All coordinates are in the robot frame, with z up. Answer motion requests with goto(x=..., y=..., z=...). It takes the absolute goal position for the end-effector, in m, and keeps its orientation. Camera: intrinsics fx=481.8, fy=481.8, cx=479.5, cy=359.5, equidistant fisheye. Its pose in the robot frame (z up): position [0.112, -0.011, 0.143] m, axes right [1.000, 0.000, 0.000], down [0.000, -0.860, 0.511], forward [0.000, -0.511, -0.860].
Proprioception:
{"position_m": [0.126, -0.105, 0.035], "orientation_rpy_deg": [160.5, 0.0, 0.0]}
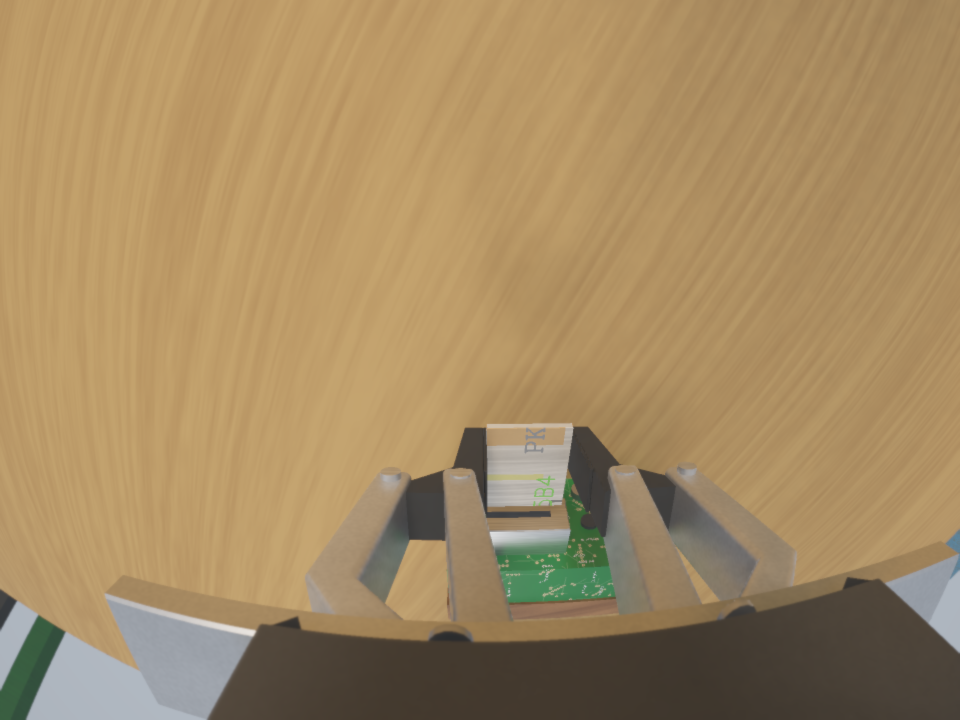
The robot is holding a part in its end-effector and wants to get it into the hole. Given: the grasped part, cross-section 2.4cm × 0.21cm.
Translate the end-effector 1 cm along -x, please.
goto(x=0.116, y=-0.105, z=0.035)
